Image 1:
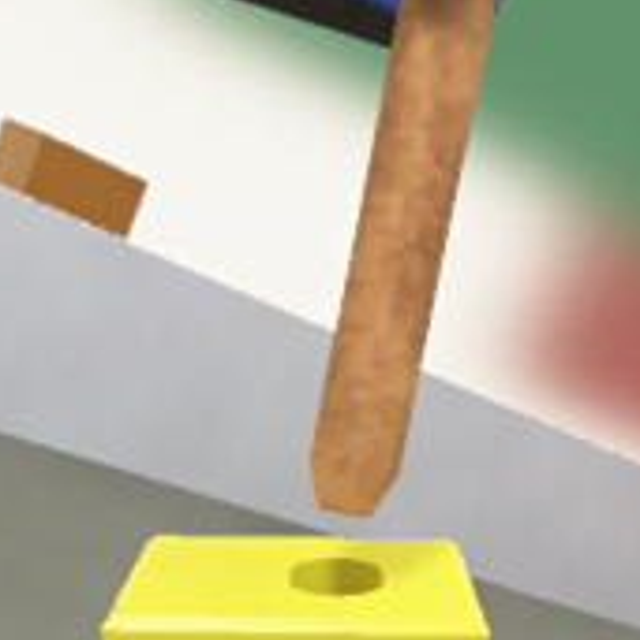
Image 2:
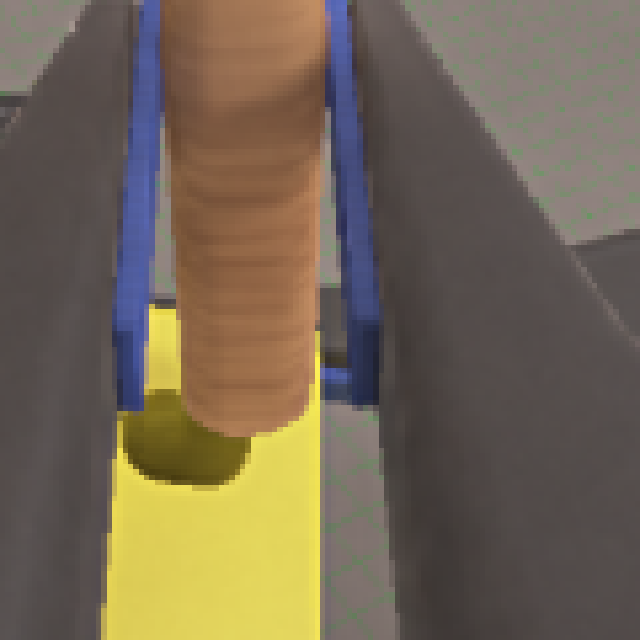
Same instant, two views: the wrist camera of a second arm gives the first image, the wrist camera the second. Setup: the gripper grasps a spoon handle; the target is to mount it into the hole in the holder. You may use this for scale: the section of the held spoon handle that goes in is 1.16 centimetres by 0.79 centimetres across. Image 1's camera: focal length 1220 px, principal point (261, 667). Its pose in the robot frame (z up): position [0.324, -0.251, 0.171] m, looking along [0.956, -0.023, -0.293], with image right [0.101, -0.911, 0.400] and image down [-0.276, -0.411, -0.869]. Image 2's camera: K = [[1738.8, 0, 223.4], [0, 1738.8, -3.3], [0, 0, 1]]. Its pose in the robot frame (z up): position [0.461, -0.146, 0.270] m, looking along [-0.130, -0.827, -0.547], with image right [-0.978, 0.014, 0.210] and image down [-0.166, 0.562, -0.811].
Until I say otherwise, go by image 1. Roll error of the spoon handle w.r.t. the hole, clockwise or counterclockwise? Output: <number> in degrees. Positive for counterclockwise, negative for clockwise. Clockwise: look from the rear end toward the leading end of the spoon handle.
3
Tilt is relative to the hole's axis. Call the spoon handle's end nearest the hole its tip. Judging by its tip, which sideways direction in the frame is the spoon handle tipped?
Left
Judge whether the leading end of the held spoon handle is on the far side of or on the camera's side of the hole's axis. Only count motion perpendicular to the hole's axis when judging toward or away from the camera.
camera's side
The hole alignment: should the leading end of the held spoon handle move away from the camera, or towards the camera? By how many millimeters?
away, 3.8 mm
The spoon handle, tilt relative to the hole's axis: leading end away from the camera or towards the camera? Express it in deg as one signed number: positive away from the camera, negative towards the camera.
-18
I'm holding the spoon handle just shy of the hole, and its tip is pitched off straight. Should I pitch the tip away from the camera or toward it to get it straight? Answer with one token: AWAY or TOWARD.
AWAY
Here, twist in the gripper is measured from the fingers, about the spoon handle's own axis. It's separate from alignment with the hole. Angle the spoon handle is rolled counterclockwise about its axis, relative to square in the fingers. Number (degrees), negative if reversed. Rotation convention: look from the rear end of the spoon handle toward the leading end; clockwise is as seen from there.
3
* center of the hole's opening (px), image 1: (336, 576)
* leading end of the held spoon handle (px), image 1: (344, 511)
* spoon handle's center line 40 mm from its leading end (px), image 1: (436, 59)
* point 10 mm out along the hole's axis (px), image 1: (338, 471)
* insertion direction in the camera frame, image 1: [0.00, 0.93, 0.36]
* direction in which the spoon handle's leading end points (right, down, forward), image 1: [-0.19, 0.98, 0.07]
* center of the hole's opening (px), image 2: (185, 438)
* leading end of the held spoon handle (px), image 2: (247, 412)
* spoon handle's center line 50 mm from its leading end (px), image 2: (243, 47)
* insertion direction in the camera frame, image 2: [-0.28, 0.51, 0.82]
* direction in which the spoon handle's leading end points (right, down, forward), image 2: [0.02, 0.68, 0.73]
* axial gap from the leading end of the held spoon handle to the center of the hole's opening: 7.2 mm
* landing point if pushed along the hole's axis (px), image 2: (225, 436)
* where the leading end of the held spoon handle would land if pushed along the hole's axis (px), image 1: (342, 588)
